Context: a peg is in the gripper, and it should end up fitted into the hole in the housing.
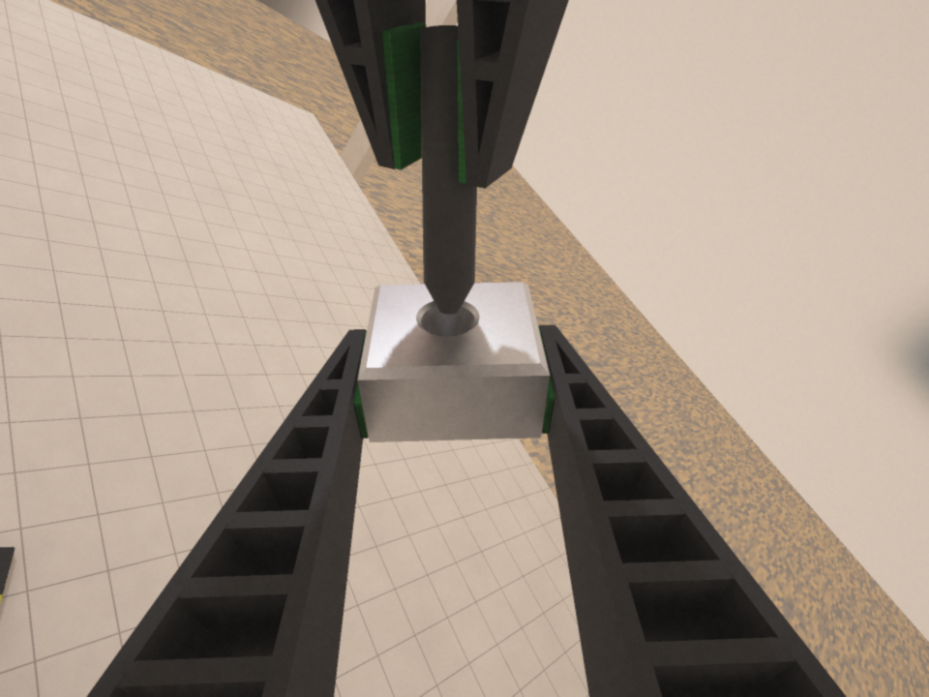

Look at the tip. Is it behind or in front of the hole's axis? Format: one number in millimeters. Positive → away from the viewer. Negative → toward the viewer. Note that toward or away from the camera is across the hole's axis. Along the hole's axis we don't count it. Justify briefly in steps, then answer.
Tip at (449, 311), hole at (447, 316)
Gap along the axis ≈ 1.7 mm
Pushed straight in, it lands at (449, 316)
Its miss has a component of 0.4 px away from the viewer
Scale that way ≈ 2.13 px/mm
Offset = 0.4 / 2.13 = 0.2 mm
Final answer: 0.2
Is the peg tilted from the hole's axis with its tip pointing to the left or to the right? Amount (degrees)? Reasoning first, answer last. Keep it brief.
Tip at (449, 311)
50 mm back along its center line: (450, 111)
If it were straight, that would be at (443, 119)
The difference has a component of 7.4 px to the right
At about 4.43 px/mm, that's 7.4 / 4.43 = 1.7 mm
Its back end leans asin(1.7 / 50) = 2° that way, so its tip points to the left
Final answer: 2° left
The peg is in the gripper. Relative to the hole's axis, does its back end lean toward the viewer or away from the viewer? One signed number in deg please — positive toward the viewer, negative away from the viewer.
-18
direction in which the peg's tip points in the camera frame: [-0.02, 0.93, 0.37]
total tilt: 18°
